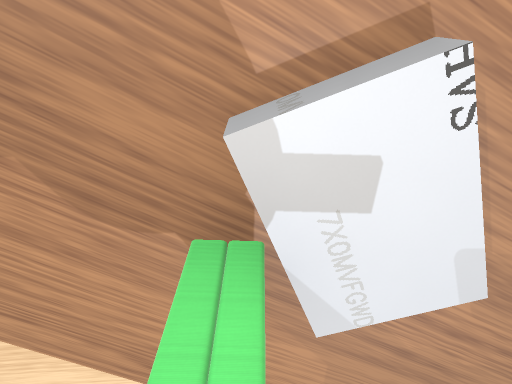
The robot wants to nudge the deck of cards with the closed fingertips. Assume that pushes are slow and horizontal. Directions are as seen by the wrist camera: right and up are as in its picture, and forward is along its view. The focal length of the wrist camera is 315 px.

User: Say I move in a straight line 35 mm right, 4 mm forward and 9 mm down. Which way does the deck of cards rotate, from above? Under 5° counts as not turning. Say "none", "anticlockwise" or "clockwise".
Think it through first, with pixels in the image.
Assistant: The push goes from [228, 264] to [320, 285].
In the image, it goes mostly right.
The center of mass is at [365, 213]. Projected to the push's height, it's at [369, 220].
The push's line passes below the center of mass.
Pushing right, below the center of mass, turns it counterclockwise.
Answer: anticlockwise
